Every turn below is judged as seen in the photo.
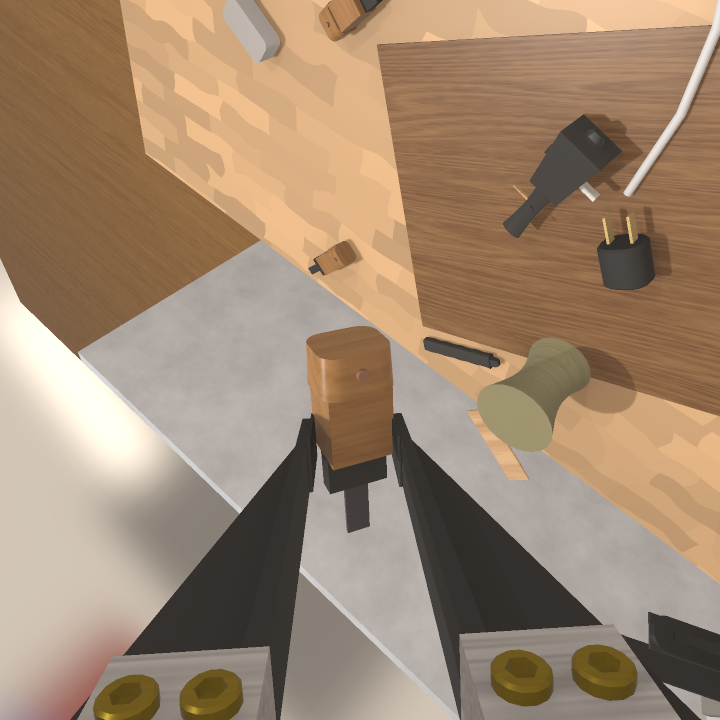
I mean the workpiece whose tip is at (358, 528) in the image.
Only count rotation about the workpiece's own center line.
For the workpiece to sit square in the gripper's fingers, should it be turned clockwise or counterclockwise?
Clockwise

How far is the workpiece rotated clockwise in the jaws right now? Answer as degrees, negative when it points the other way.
-20
